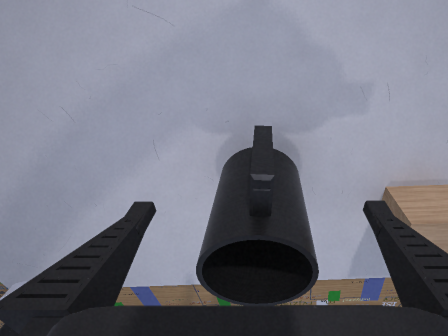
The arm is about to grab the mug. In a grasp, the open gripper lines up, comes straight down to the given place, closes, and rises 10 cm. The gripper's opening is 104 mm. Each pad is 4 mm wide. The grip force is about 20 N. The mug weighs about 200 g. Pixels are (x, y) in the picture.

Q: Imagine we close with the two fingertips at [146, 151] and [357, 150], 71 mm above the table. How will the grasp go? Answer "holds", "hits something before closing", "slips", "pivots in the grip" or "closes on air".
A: closes on air
